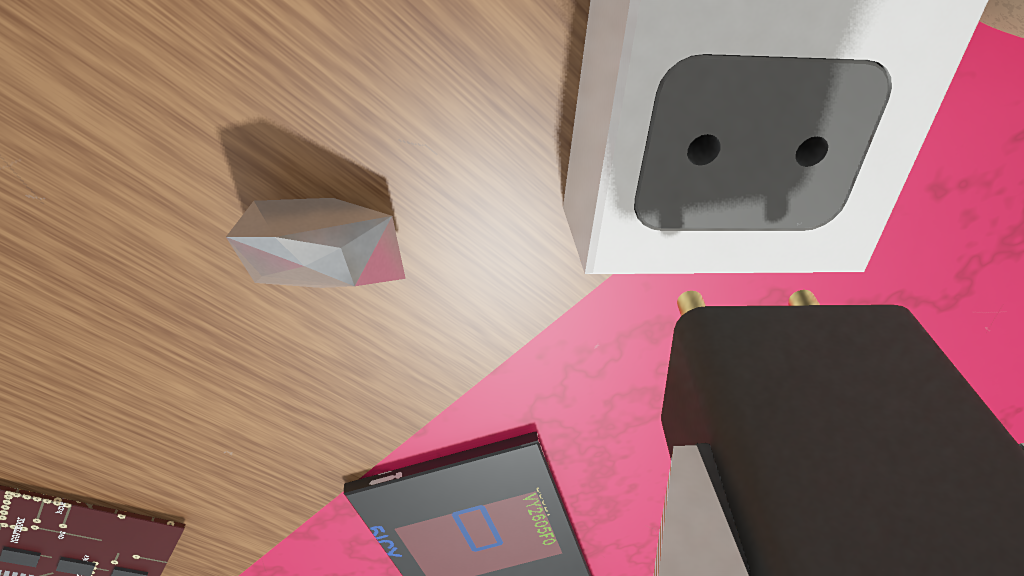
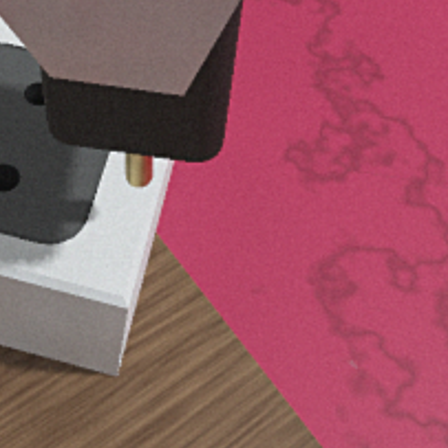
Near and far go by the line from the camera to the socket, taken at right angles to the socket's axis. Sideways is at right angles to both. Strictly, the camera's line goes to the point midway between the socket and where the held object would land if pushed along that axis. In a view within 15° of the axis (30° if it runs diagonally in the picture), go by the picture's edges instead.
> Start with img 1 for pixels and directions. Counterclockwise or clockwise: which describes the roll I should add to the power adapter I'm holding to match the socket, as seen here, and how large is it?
Clockwise, 4.4°.
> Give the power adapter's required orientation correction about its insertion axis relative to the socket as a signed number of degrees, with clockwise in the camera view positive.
4.4°
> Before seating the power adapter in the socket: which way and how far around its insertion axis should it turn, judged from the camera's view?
clockwise 4.4°
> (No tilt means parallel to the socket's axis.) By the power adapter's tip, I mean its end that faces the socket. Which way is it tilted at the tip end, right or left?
right
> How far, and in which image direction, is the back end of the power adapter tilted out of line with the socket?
2.6° to the left
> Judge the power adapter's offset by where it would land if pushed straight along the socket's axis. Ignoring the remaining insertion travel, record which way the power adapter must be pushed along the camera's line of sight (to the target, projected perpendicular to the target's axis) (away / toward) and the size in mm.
Toward, 15 mm
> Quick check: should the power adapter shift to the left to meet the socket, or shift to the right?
It should shift to the right.
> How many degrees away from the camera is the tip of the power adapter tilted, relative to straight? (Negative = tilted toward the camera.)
6.9°
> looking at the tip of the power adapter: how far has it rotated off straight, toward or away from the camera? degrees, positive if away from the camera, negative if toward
+6.9°
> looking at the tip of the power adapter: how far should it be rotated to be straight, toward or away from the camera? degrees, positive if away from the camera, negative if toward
-6.9°
